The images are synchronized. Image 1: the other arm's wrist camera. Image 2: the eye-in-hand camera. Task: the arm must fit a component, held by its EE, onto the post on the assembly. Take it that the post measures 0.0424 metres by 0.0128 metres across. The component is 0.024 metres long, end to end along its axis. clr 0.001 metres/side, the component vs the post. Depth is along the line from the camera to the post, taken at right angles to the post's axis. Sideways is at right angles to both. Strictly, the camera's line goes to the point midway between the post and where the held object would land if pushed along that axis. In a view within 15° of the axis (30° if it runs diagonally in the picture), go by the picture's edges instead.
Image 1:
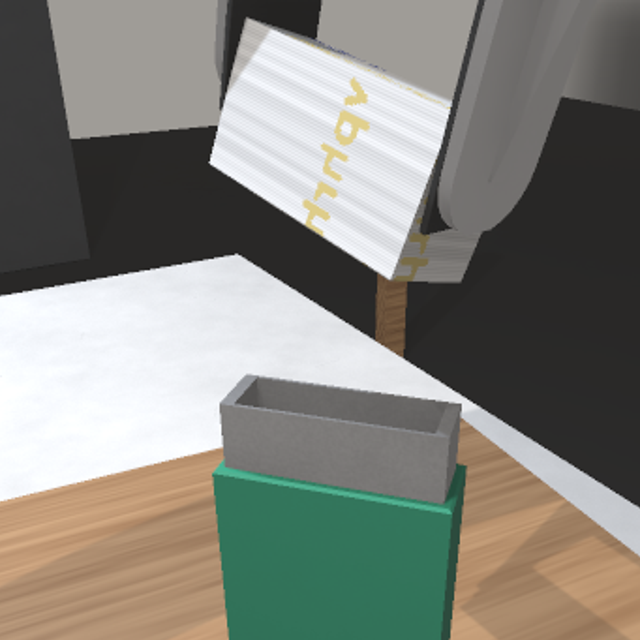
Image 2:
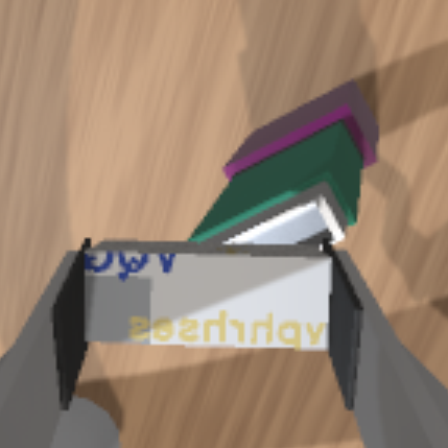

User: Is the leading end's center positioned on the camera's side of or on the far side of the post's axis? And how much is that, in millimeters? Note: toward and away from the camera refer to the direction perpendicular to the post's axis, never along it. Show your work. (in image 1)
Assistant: Image 1: leading end at (328, 221), post at (340, 403)
Image 2: leading end at (209, 281), post at (261, 250)
Let g be the gap along the axis, d the offset away from image 1's camera, and s the offset to the right in image 1
s ≈ -2.0 mm
In image 1 it looks 31.0 mm out along the axis: 0.88 g + 0.47 d = 31.0
In image 2 it looks -8.0 mm across the axis (right is positive): -0.93 d + 0.37 s = -8.0
Solving: g = 31.1 mm, d = 7.8 mm
So: 7.8 mm to the far side
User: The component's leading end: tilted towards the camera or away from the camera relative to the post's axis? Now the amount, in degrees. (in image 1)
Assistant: 2 degrees towards
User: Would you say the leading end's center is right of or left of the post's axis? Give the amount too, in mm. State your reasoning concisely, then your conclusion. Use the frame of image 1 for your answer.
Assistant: Leading end at (328, 221), post at (340, 403)
Gap along the axis ≈ 31.0 mm
Pushed straight on, it lands at (330, 384)
Its miss has a component of 10.6 px left
Scale that way ≈ 5.36 px/mm
Offset = 10.6 / 5.36 = 2.0 mm
So: 2.0 mm left
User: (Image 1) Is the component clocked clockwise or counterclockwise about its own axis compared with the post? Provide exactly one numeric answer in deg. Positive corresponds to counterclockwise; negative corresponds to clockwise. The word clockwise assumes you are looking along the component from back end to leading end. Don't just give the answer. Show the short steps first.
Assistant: Across its leading end, its midline runs from (247, 170) to (426, 282)
Matched to the post, that would run from (204, 169) to (456, 275)
So it's rolled about 30° clockwise
So: -30
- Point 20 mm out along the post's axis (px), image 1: (340, 299)
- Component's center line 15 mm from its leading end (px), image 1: (358, 132)
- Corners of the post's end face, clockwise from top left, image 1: (246, 374), (461, 403), (449, 438), (219, 403)
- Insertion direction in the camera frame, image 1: [-0.01, 0.85, 0.52]
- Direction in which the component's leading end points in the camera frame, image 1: [-0.32, 0.83, 0.46]
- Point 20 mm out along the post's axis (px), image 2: (248, 280)
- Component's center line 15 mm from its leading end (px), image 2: (207, 292)
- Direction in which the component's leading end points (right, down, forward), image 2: [0.05, -0.13, 0.99]
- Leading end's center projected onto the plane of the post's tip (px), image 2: (235, 235)
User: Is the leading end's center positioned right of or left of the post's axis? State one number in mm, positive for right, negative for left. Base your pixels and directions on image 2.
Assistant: -8.0
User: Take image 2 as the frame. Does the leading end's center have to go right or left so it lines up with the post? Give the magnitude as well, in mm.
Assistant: 8.0 mm right
